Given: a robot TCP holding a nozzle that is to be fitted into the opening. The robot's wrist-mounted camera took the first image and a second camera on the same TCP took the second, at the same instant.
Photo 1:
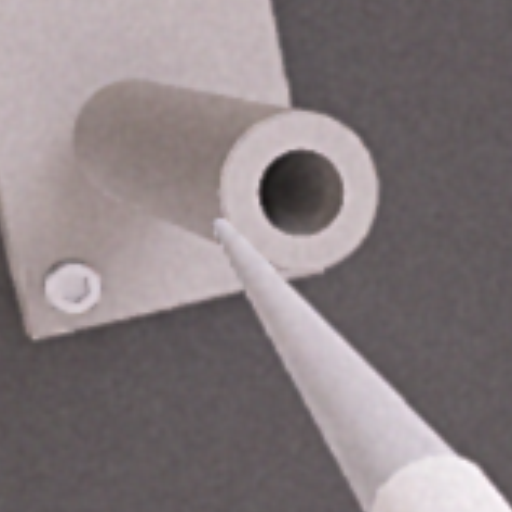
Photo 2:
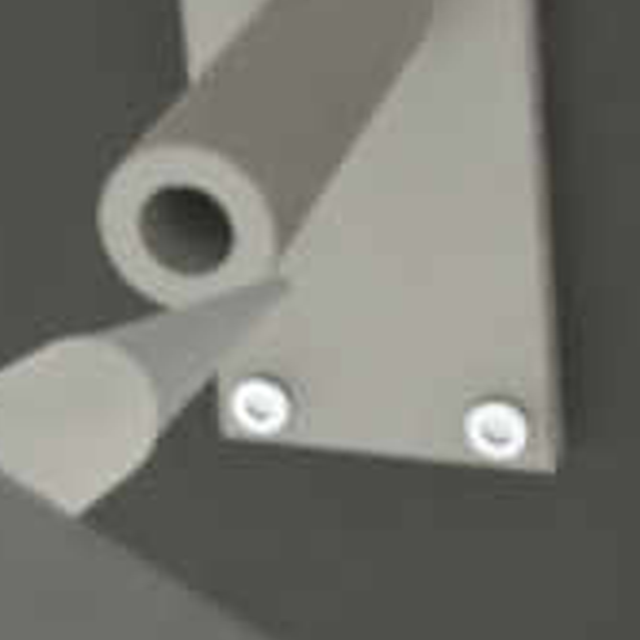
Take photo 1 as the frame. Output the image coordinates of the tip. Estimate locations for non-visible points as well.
[219, 226]
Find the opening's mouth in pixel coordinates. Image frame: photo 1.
[301, 193]
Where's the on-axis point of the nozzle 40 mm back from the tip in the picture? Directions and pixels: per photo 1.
[374, 435]
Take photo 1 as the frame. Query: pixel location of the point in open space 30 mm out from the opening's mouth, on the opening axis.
[416, 229]
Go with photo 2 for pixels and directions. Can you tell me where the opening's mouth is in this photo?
[185, 230]
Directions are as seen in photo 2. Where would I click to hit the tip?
[281, 283]
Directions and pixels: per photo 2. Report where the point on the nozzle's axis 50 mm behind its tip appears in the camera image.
[92, 406]
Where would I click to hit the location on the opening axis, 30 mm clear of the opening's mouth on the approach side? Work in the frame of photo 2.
[66, 386]
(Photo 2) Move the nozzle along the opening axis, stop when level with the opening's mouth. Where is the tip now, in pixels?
[309, 239]
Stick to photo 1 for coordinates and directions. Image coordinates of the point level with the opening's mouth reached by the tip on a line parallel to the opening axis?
[193, 215]
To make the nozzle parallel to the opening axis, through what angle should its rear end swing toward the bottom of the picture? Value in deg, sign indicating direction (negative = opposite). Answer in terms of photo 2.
15.3
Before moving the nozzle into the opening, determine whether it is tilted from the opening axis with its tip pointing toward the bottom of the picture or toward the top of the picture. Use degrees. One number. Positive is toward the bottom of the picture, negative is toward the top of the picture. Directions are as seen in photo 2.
15.3
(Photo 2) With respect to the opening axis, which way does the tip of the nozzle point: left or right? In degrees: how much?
left, 0.3 deg
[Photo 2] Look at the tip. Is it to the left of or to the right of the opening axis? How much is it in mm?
right, 10 mm
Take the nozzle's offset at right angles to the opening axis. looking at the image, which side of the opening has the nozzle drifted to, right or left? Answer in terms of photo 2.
right
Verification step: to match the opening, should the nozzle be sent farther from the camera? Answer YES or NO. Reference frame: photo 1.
YES
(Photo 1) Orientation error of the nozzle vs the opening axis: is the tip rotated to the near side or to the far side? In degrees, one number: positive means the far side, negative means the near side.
-6.0
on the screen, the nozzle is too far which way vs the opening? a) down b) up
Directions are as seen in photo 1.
a
